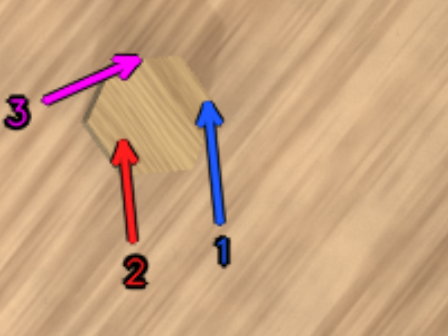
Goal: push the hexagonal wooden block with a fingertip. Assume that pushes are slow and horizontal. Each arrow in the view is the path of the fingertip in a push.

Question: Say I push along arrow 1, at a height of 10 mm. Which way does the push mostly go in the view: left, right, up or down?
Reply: up

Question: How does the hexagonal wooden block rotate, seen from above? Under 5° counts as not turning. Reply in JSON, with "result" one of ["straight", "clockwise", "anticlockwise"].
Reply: {"result": "anticlockwise"}
